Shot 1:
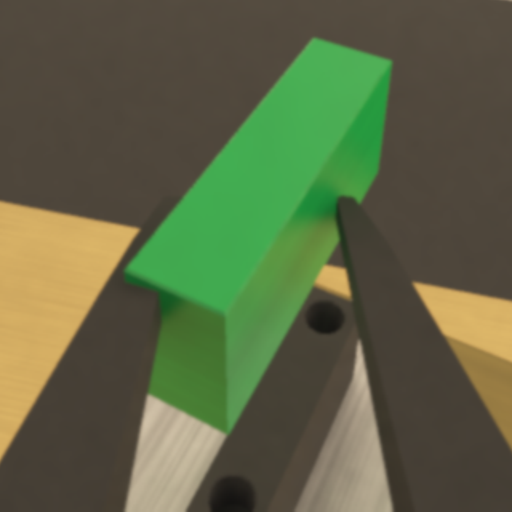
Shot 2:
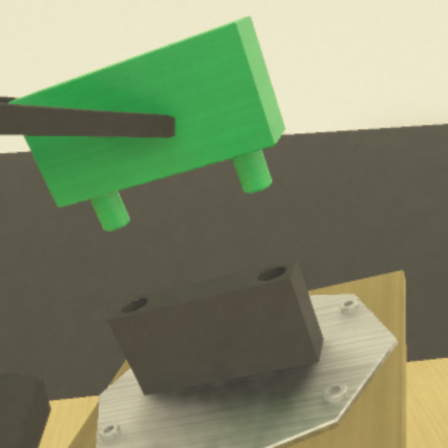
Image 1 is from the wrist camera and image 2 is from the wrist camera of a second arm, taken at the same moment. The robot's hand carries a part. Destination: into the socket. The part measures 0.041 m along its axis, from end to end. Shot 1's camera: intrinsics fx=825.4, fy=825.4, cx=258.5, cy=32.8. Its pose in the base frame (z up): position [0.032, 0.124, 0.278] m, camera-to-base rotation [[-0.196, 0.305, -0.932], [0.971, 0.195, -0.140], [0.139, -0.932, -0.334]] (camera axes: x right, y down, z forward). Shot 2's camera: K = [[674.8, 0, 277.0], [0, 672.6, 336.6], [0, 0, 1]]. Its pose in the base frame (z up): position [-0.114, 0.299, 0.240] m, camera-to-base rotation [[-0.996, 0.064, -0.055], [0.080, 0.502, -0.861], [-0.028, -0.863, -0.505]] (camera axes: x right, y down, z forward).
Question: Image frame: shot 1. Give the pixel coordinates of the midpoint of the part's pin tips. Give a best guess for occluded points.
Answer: [273, 305]
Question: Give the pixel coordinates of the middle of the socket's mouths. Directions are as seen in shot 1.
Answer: [282, 399]
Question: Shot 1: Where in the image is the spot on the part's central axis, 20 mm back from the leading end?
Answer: [275, 235]
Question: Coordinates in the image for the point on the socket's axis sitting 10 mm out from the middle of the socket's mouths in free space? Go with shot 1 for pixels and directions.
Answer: [284, 370]
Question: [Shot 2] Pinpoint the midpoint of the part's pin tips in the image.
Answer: [185, 207]
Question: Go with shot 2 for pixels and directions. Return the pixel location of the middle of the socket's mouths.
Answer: [200, 289]
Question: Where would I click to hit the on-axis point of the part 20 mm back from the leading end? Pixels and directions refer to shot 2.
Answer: [158, 139]
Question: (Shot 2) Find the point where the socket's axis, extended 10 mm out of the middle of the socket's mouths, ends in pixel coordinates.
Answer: [188, 259]
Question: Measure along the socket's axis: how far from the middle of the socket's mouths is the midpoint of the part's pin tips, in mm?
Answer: 23.4 mm
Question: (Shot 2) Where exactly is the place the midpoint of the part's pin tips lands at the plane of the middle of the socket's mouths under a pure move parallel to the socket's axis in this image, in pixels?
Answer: [214, 280]
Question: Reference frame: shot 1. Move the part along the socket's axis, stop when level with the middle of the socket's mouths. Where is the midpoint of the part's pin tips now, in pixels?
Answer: [270, 376]
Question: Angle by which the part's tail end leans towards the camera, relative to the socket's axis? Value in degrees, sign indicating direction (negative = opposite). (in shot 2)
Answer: 0
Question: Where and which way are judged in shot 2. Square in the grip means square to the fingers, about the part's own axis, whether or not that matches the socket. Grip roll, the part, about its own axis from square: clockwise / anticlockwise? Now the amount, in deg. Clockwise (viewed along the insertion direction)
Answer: 27° clockwise
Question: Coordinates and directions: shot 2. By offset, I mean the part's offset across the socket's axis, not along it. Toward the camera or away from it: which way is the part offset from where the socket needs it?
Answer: Away
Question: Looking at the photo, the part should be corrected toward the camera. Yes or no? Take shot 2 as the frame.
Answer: Yes
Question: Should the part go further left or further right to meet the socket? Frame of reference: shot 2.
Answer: left
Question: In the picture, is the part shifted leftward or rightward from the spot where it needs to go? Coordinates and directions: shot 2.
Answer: It's shifted rightward.
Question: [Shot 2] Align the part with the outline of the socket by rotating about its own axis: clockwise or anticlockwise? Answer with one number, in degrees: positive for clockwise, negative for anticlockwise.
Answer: -1
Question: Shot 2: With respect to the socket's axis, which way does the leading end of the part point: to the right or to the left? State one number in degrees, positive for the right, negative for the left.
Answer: 0
